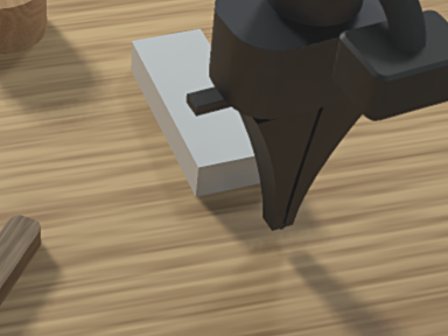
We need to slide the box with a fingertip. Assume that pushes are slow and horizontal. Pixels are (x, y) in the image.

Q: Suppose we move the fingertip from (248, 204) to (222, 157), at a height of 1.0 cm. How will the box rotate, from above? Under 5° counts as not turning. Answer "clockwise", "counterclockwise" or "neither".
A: neither
